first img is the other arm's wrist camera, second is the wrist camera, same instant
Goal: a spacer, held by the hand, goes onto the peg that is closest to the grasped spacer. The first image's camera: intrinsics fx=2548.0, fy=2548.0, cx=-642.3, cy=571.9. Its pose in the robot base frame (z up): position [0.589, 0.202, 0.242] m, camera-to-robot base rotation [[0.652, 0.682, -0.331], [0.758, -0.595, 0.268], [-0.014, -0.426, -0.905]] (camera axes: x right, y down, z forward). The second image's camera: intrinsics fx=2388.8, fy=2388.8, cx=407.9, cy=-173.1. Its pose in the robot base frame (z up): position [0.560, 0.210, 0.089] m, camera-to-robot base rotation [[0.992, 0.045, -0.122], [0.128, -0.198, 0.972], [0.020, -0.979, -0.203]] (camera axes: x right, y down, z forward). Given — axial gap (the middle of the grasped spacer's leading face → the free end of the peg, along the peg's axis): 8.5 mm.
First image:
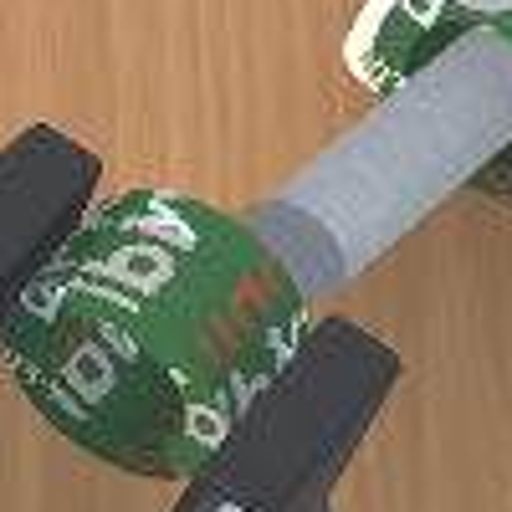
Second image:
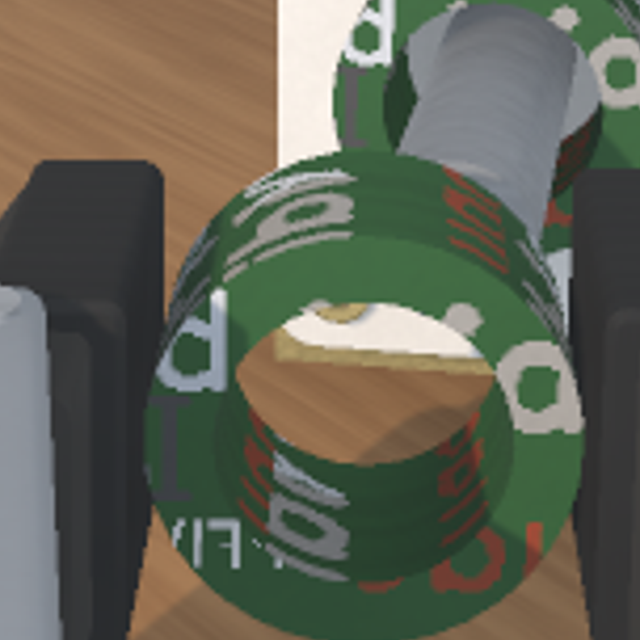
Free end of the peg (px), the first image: (297, 248)
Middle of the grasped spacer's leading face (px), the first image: (195, 286)
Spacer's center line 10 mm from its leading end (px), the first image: (137, 353)
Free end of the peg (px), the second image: (452, 242)
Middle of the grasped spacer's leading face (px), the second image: (365, 338)
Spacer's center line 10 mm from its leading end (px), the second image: (364, 408)
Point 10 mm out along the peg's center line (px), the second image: (434, 302)
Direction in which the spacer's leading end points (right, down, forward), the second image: [-0.01, -0.20, 0.98]
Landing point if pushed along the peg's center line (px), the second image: (384, 285)
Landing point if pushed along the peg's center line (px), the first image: (252, 237)
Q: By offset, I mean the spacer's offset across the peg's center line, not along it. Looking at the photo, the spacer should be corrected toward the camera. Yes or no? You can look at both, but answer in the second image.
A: Yes
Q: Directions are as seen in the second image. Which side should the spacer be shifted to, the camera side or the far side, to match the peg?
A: The camera side, 4.4 mm.
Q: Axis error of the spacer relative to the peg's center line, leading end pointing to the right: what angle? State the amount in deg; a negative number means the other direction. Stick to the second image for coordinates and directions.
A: -8
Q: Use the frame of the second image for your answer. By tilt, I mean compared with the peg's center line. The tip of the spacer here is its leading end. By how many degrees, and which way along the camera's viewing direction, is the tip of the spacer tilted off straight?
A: 3° away from the camera
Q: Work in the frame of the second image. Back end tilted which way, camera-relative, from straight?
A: Toward the camera.
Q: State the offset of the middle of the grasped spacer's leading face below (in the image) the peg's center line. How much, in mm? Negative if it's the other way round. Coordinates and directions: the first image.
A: -3.6
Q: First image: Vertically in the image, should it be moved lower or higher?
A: Lower
